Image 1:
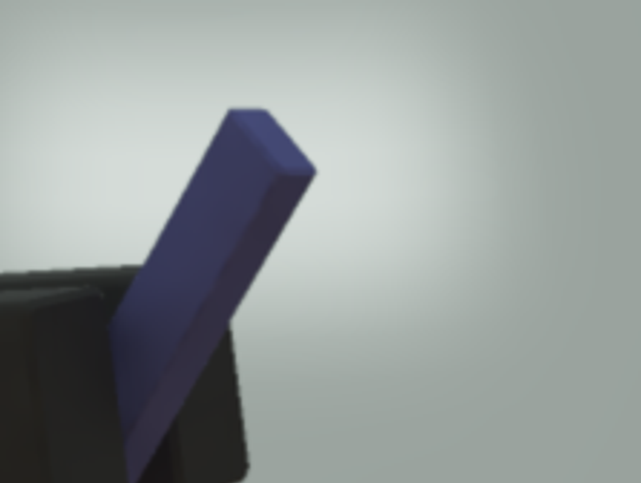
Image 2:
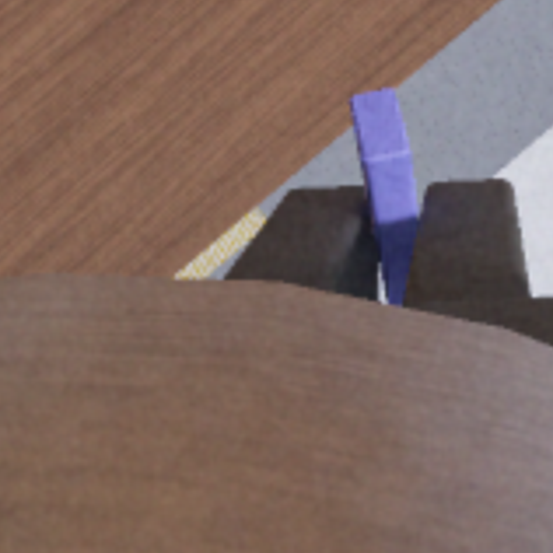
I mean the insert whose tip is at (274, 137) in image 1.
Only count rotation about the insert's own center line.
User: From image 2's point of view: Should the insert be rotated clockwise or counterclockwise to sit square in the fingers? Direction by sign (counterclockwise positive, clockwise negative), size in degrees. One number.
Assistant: -12

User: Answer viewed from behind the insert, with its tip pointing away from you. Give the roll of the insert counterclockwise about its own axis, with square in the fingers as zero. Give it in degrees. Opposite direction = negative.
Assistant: +12

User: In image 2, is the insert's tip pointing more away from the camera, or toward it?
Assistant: away

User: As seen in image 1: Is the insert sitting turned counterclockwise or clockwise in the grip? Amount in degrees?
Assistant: clockwise, 12 deg

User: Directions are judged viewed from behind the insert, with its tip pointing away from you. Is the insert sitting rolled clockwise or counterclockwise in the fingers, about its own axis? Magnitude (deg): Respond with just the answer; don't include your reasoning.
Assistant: counterclockwise, 12 deg
